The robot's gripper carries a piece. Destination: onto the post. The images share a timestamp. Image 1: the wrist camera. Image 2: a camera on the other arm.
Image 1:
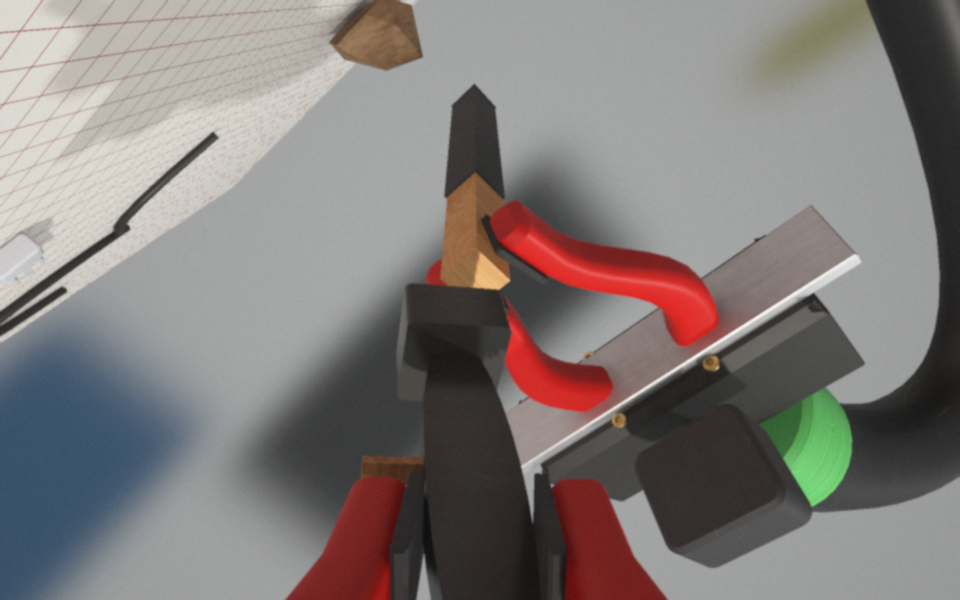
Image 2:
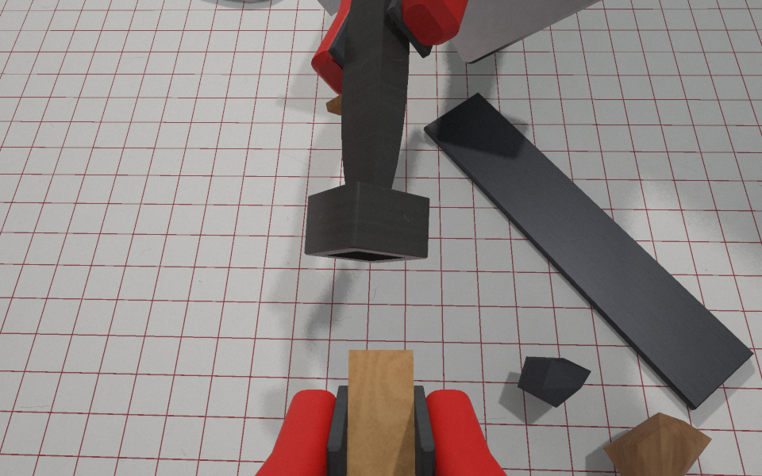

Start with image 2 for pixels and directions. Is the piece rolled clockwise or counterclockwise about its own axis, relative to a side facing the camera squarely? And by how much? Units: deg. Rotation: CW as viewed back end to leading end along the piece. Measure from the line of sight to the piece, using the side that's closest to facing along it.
Counterclockwise, 35°
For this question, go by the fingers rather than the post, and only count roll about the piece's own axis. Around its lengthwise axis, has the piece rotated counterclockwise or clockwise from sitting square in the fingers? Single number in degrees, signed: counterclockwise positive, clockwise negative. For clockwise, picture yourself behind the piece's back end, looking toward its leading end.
-10
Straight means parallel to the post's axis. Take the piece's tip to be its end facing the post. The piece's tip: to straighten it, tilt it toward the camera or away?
Toward, by 7°.
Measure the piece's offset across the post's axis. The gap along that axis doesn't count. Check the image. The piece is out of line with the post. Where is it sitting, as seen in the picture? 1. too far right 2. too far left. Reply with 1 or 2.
2
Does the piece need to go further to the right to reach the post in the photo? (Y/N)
Y
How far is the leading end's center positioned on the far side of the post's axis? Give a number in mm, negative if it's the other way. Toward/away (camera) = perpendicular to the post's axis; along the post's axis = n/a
4
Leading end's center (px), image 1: (447, 323)
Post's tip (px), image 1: (475, 279)
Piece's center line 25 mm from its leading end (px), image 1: (461, 424)
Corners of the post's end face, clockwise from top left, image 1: (440, 278), (476, 248), (510, 280), (474, 308)
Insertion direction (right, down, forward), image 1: [-0.01, -0.54, 0.84]
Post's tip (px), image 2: (380, 351)
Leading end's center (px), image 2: (364, 256)
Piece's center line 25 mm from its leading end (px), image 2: (371, 129)
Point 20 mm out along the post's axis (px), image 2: (380, 238)
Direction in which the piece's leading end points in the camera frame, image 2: [-0.05, 0.99, -0.15]
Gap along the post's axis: 18 mm
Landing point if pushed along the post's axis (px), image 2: (364, 352)
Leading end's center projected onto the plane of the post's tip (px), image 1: (450, 274)
